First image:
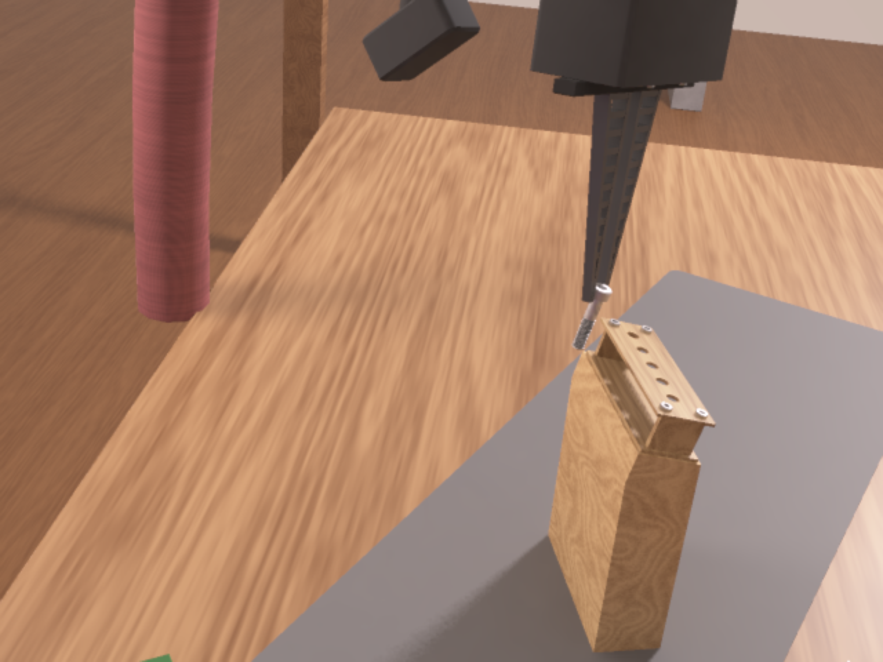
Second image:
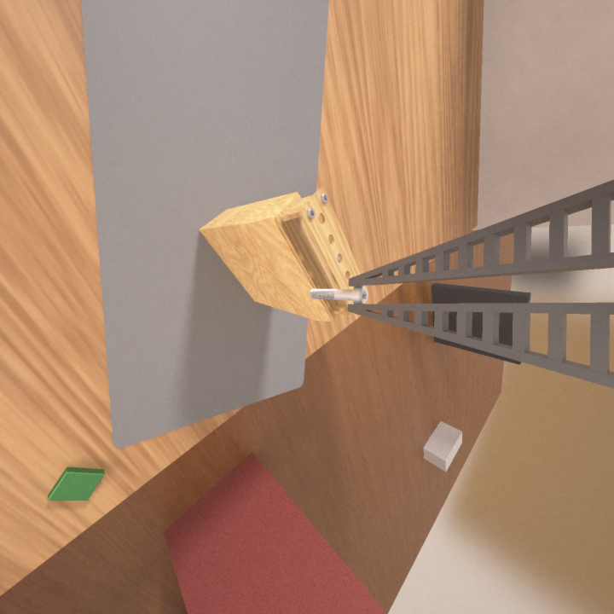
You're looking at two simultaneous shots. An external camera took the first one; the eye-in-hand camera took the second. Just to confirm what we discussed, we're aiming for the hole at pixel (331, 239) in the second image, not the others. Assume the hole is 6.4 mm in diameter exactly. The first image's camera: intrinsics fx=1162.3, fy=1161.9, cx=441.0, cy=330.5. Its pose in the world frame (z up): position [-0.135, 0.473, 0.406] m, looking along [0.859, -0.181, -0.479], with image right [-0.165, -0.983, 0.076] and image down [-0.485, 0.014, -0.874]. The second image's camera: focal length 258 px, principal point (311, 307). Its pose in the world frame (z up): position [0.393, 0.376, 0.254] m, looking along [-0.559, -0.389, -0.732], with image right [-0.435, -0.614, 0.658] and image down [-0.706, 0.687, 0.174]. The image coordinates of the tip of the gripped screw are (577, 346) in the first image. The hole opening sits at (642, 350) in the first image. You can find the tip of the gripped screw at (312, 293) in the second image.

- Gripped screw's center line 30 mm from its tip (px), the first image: (600, 292)
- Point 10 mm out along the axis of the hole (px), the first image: (650, 332)
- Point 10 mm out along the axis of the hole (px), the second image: (344, 236)
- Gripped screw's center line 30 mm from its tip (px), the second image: (360, 295)
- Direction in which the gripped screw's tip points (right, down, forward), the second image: [-0.79, -0.06, 0.60]
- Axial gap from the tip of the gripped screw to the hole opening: 0 mm
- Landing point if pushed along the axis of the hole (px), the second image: (312, 293)
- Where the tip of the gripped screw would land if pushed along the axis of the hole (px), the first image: (577, 347)
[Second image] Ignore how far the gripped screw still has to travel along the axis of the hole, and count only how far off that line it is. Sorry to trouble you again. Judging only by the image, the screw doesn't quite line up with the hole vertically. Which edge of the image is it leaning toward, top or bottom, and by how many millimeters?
Bottom, 31 mm
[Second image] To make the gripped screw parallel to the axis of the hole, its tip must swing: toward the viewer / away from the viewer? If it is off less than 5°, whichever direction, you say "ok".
ok
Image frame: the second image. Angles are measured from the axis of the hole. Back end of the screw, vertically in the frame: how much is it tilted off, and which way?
3°, down
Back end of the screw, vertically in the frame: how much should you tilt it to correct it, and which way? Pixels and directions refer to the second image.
3°, up
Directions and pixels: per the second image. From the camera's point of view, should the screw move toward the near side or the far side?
Toward the far side.
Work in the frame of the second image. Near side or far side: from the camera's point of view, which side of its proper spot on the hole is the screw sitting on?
Near side
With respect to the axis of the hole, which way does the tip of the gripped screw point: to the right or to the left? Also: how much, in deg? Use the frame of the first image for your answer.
0°
